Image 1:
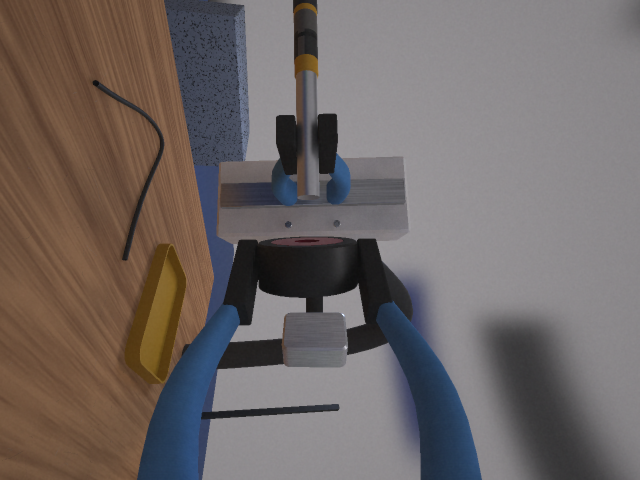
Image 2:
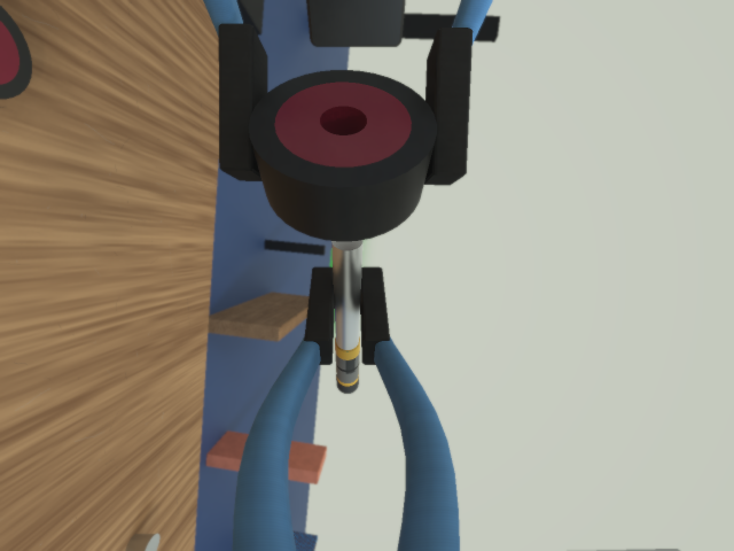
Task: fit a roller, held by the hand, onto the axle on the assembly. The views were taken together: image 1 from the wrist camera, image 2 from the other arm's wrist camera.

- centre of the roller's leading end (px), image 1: (307, 240)
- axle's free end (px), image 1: (308, 197)
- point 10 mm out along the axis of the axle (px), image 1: (308, 220)
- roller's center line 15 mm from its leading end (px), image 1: (308, 275)
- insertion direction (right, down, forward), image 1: [-0.02, -0.99, 0.11]
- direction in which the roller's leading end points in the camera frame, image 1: [-0.02, -1.00, -0.10]
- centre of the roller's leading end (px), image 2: (344, 181)
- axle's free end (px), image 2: (347, 239)
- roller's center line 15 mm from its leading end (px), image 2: (343, 132)
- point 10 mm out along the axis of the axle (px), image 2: (347, 213)
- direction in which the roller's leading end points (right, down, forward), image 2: [-0.02, 0.53, 0.85]
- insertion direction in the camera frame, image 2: [-0.02, 0.69, 0.72]
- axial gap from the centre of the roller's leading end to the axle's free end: 19 mm
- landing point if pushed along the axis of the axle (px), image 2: (344, 235)
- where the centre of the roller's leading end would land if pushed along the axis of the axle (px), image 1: (306, 196)
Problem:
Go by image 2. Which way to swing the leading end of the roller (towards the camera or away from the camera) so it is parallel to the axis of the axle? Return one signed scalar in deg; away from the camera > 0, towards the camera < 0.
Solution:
-12
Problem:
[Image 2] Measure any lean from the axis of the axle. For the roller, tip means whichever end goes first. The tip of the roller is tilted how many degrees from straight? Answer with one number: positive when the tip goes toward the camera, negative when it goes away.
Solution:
-12°
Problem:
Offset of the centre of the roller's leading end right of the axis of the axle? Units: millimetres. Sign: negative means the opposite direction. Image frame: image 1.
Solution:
-1
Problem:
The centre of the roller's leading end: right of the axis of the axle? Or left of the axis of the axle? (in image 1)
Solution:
left
